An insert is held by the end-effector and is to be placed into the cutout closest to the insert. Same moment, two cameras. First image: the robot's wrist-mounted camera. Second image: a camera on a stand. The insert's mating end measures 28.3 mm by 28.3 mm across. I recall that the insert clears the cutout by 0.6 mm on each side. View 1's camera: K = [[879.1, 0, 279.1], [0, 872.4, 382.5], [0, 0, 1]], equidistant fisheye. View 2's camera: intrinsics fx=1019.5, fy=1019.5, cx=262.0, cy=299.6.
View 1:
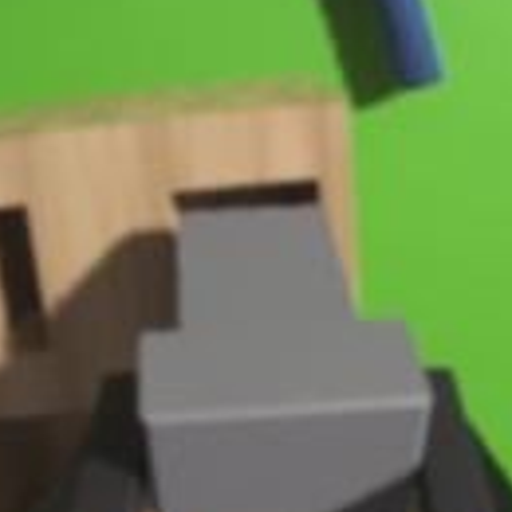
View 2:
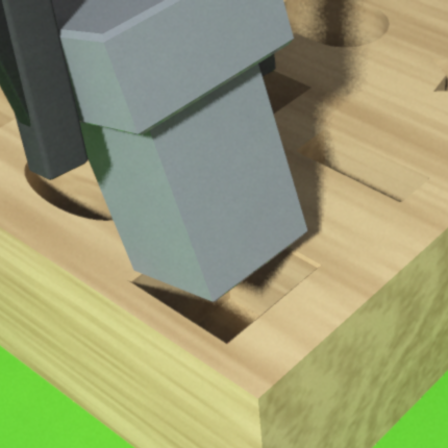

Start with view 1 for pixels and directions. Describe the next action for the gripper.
Swing the insert's tail end 17.3 deg closer to the camera, pivoting on its tip. Turn it 3.1 deg counterclockwise, as seen from its tail end. Then push it straight in.

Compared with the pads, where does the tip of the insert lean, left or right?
left

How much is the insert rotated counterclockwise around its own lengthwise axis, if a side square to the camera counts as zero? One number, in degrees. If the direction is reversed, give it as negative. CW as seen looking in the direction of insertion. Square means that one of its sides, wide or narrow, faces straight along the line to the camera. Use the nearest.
-6.3

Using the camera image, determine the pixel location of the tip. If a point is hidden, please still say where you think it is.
(251, 265)

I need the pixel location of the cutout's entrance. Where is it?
(249, 256)

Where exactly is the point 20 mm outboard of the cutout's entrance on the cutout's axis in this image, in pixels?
(255, 288)

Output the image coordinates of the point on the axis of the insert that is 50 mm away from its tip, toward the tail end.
(278, 448)

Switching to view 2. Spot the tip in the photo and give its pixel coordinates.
(220, 254)

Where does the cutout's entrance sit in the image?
(224, 272)

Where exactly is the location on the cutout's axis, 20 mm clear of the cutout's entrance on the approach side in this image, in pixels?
(216, 203)

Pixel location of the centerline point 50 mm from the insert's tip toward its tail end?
(145, 42)

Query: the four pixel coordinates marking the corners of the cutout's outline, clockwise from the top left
(130, 279), (221, 212), (317, 265), (227, 341)

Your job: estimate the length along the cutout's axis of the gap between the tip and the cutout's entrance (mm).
5.2 mm

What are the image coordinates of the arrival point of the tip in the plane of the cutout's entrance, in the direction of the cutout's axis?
(222, 272)

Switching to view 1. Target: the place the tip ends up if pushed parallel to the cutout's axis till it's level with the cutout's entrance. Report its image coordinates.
(249, 257)

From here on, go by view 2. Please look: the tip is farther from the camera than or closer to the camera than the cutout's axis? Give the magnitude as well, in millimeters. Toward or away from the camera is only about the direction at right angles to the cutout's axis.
farther, 0.2 mm
